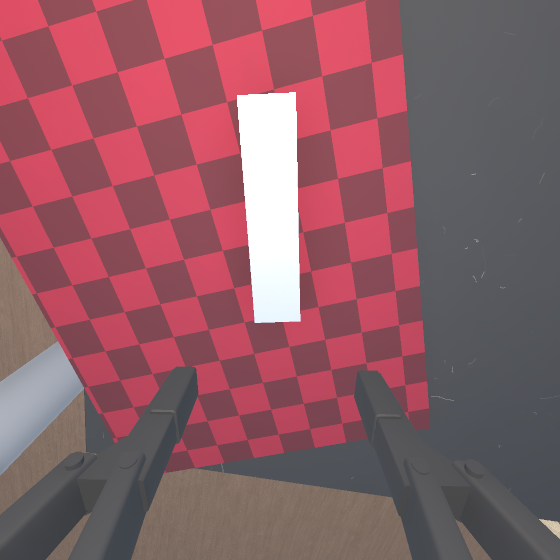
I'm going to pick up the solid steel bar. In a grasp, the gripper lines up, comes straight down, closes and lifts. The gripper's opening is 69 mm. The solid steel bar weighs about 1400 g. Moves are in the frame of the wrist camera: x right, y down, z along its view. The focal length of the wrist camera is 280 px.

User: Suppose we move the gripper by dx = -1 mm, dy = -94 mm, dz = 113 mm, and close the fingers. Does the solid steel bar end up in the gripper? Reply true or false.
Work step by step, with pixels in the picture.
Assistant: Open fingertips: (236, 220) and (318, 222)
Their height above the table: 7 mm
Way in: clear.
The fingers overlap it by 19 mm from their tips.
Width at the pads: 40 mm
Once gripped, the pads press on it head-on.
Weight: about 1400 g
Center of mass: (273, 220), 1 mm horizontally from the middle of where it's gripped
The pads can hold that.
Answer: true
